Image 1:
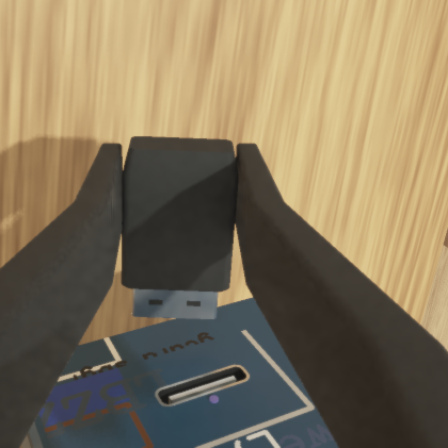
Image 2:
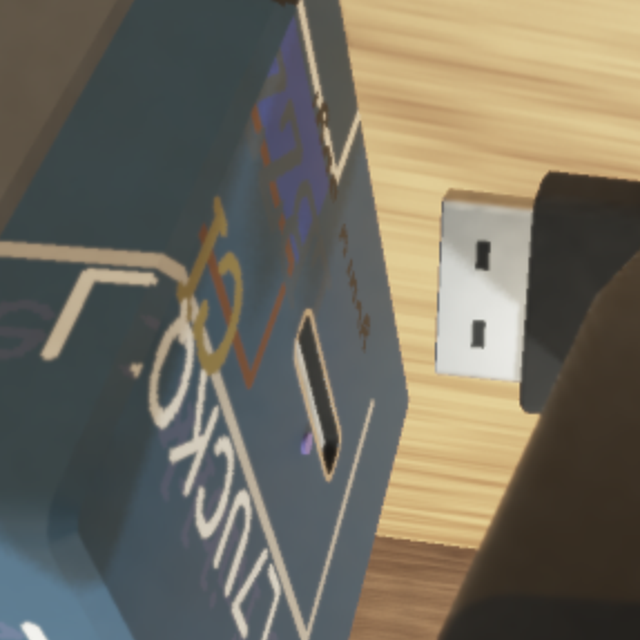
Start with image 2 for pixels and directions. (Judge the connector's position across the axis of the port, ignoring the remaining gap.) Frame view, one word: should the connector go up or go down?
down
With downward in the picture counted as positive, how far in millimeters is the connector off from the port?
-12.5 mm
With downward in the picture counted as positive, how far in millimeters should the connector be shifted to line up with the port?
+12.5 mm
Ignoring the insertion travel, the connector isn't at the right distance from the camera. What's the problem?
It's too far from the camera.
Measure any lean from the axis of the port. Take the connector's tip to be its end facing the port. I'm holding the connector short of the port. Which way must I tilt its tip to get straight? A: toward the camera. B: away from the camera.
B
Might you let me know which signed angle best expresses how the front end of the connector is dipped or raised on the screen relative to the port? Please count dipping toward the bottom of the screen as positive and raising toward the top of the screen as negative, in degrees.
-2°
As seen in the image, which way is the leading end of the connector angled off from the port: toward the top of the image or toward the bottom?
top
